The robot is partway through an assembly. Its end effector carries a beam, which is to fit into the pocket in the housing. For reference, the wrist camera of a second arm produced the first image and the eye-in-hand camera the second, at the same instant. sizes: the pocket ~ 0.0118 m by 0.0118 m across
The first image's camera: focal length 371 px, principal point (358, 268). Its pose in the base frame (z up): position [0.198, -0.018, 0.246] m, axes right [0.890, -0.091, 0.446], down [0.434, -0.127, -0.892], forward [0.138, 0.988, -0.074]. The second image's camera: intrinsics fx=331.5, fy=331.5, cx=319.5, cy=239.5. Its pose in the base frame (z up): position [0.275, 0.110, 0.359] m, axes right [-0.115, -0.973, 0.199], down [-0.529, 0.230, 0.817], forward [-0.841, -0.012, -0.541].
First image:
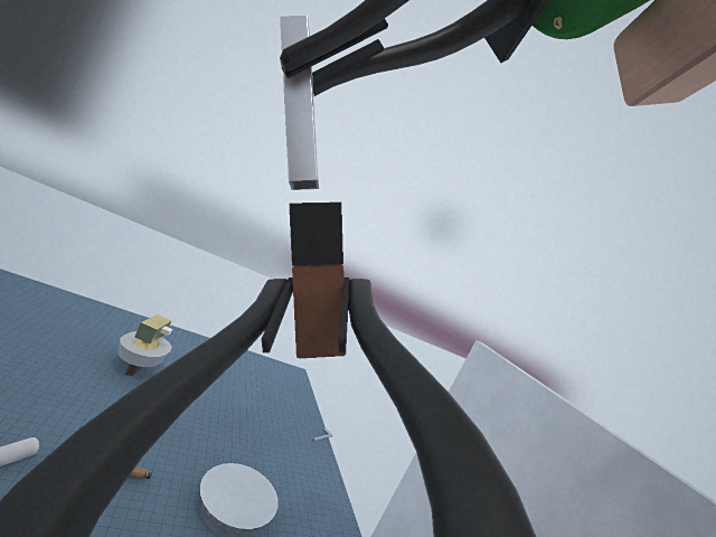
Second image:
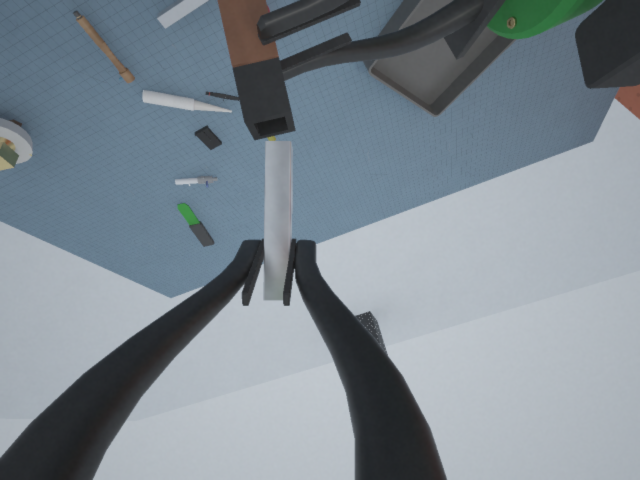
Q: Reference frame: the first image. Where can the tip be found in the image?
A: (304, 185)

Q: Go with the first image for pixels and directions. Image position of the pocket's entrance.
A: (315, 203)

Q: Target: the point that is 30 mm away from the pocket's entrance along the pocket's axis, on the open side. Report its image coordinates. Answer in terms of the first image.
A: (312, 116)

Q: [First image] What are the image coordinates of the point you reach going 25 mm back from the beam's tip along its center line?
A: (300, 117)

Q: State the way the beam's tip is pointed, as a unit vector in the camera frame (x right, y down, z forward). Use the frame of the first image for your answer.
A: [0.07, 0.99, -0.10]

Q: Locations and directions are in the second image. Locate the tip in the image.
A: (279, 145)

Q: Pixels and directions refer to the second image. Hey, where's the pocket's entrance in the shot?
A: (271, 126)

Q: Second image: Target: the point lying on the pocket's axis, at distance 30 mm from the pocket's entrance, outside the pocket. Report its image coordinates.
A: (288, 201)

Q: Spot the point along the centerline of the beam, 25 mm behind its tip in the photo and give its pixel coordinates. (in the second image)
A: (278, 208)

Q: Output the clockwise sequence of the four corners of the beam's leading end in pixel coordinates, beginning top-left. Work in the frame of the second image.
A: (264, 140), (291, 141), (292, 149), (268, 149)

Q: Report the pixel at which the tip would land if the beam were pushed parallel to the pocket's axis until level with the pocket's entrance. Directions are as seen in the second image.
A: (275, 130)

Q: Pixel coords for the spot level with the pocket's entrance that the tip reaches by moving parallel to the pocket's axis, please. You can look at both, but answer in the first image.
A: (305, 203)

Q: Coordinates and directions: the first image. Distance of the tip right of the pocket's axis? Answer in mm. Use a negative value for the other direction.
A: -4

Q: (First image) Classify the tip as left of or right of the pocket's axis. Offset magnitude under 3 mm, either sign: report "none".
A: Left

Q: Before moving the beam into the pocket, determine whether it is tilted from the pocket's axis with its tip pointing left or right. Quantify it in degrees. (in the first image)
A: 1° right

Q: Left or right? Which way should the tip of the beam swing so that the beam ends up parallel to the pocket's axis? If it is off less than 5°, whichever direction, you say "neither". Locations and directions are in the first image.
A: neither

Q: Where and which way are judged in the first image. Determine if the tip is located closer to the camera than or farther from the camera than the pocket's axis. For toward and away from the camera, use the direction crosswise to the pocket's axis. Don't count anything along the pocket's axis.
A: Closer

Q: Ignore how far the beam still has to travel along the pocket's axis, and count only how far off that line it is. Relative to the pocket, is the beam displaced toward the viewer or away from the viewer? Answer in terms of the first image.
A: Toward the viewer

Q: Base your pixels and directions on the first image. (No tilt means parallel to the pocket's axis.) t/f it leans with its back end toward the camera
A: false
